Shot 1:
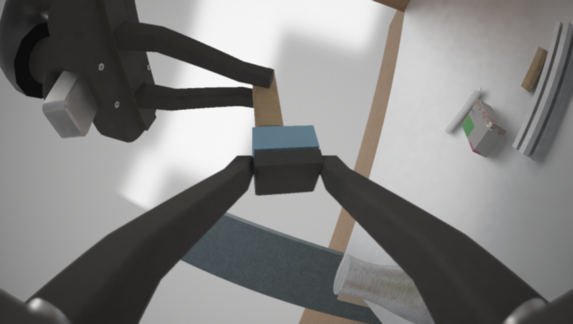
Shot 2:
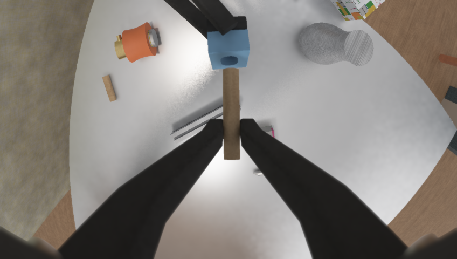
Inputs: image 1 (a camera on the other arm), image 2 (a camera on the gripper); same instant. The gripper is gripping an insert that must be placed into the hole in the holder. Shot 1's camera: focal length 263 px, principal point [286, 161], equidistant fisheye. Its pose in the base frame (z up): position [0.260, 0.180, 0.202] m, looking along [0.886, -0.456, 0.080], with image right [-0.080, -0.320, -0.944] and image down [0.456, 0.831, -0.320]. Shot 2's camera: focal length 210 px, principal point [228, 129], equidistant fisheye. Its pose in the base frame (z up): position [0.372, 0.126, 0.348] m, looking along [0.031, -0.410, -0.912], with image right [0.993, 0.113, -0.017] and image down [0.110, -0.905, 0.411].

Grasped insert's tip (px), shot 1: [269, 130]
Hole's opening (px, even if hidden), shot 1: [281, 141]
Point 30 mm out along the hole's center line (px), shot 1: [274, 103]
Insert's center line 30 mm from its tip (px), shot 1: [265, 92]
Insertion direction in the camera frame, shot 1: [0.15, 0.79, -0.59]
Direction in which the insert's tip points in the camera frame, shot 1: [0.13, 0.83, -0.55]
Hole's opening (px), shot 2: [229, 61]
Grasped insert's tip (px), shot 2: [231, 71]
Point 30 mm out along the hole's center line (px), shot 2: [232, 109]
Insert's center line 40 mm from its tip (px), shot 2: [231, 141]
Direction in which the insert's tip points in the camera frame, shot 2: [-0.01, -1.00, 0.02]
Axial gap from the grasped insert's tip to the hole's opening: 8.3 mm
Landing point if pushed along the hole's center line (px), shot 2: [230, 58]
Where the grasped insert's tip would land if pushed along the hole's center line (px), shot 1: [271, 142]
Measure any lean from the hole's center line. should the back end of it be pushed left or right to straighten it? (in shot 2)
right
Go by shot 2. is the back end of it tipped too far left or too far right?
left
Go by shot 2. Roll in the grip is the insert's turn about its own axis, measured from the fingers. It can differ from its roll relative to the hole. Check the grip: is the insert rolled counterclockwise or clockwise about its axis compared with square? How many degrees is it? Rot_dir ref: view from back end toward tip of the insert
Counterclockwise, 2°
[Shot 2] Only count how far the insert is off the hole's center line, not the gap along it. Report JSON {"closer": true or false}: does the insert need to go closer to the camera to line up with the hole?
{"closer": false}
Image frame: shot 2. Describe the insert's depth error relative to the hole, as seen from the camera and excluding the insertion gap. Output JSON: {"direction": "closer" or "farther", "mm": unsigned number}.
{"direction": "closer", "mm": 4.7}
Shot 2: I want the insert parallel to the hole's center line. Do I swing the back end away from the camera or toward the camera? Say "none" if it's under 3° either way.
none
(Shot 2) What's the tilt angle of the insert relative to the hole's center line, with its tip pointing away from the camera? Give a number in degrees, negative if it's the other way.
0
